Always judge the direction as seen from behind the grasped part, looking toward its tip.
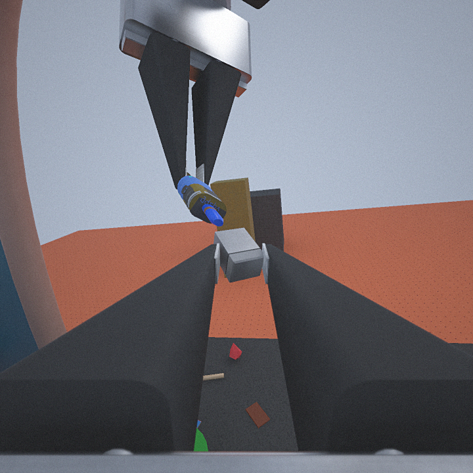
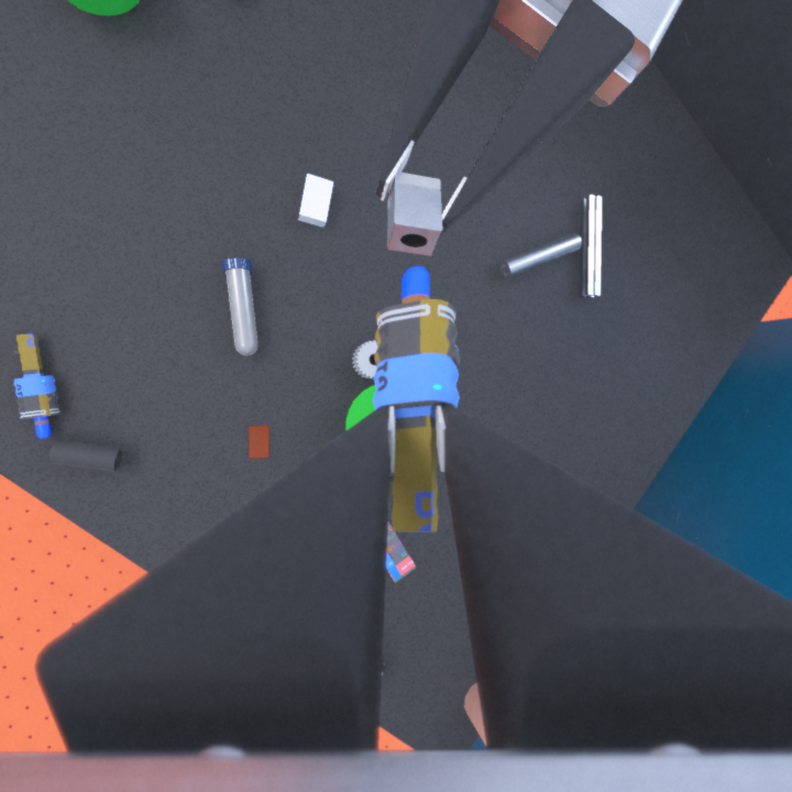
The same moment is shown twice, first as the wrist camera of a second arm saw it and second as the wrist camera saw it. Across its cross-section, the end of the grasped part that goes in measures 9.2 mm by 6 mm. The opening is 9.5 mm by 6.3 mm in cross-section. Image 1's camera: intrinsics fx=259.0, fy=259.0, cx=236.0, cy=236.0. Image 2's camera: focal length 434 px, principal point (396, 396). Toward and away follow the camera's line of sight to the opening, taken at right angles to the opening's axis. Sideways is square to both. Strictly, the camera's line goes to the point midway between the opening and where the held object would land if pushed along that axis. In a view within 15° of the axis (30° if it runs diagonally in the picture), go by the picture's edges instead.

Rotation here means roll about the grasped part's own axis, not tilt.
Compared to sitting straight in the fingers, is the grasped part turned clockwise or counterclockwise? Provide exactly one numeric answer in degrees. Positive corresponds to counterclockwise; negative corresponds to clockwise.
20
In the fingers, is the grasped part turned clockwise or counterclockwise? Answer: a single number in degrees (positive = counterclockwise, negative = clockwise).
20
